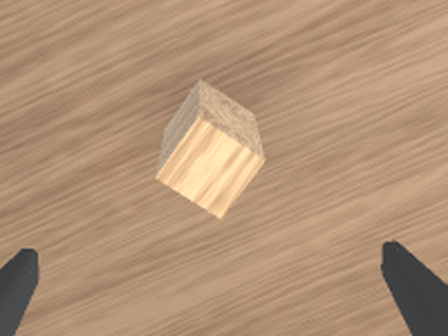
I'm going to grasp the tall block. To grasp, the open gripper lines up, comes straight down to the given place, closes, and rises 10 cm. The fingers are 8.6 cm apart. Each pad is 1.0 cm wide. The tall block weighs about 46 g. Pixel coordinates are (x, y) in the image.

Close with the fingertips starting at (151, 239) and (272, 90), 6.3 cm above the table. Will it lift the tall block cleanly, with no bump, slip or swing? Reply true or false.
true
